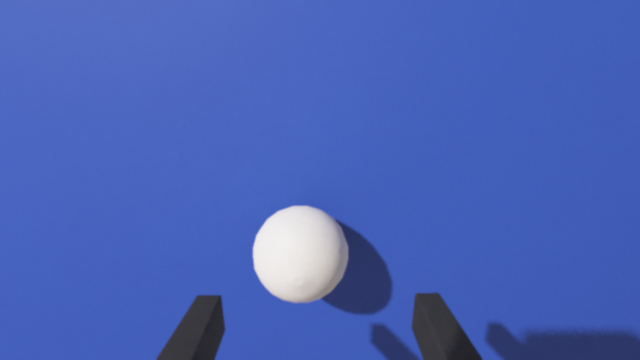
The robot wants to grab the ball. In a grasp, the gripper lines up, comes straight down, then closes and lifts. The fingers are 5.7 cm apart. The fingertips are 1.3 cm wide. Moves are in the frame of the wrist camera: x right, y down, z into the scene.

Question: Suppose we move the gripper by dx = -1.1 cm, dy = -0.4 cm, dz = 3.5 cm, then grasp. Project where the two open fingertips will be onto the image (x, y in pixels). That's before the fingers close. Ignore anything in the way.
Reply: [222, 269] and [362, 267]

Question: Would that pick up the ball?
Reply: No

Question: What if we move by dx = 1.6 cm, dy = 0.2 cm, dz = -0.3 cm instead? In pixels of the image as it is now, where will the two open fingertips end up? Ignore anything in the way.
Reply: [276, 326] and [473, 324]
